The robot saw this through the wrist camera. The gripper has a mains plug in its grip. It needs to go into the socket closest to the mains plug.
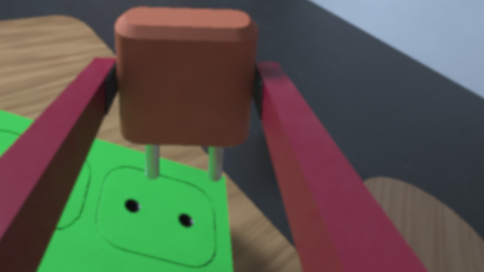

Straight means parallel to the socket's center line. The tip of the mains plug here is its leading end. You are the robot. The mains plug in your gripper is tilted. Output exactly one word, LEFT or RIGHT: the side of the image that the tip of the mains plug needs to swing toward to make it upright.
LEFT

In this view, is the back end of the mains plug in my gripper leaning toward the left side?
Yes

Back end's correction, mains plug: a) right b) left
a

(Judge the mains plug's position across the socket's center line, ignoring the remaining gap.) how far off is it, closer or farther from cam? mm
closer, 5 mm

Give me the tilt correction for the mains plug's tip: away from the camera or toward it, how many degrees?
Toward the camera, 7.2°

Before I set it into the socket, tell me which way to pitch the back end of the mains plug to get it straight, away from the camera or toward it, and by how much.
Away from the camera by 7.2°
